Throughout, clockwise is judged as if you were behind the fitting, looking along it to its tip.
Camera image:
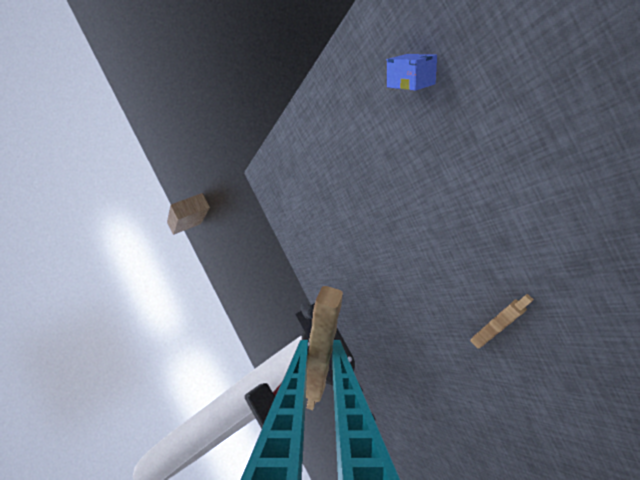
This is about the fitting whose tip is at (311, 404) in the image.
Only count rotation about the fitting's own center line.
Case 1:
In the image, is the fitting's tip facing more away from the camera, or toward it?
away

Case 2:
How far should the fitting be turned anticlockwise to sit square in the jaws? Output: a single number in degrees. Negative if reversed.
18.4
